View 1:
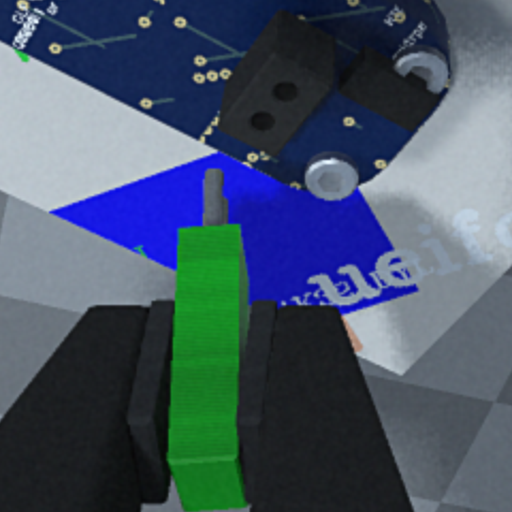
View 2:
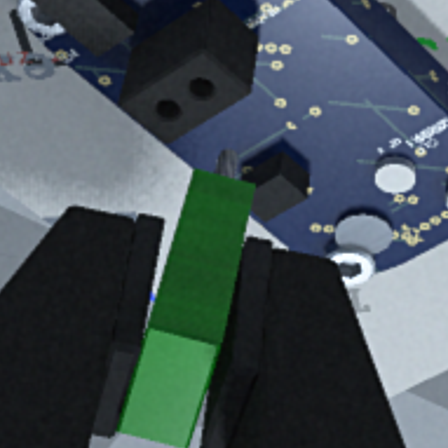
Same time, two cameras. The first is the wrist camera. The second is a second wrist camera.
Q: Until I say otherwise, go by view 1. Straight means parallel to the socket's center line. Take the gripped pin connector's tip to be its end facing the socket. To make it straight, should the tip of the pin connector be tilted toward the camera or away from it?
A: The tip should be tilted 13.2° away from the camera.
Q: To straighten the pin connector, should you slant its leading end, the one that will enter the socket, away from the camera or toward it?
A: away
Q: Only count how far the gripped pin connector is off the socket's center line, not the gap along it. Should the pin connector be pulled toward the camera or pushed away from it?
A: pulled
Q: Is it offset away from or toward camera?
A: Away
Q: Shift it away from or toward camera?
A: Toward
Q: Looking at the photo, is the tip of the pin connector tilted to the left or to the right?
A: To the left.
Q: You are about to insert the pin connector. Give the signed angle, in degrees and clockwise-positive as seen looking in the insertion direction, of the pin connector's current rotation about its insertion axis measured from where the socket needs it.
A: -34.6°
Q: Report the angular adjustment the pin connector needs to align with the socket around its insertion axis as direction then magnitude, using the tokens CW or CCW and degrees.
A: CW 34.6
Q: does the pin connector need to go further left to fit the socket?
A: no
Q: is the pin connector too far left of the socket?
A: yes
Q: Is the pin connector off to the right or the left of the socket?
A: It's off to the left.
